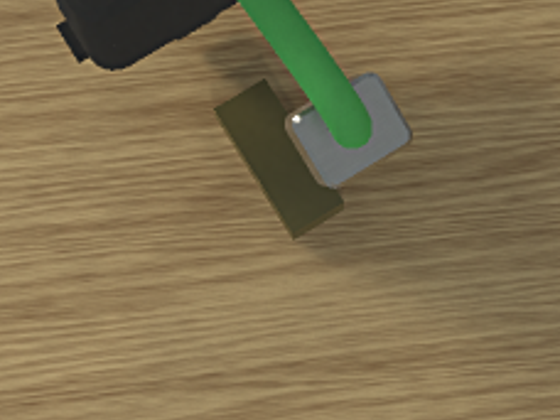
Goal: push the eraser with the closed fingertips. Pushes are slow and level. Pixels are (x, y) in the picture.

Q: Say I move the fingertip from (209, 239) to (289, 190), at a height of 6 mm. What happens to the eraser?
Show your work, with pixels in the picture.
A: In the picture, it goes mostly right.
The center of mass is at (279, 159).
The push's line passes below the center of mass.
Pushing right, below the center of mass, turns it counterclockwise.
Answer: It slides, and turns counterclockwise by about 30° (seen from above).
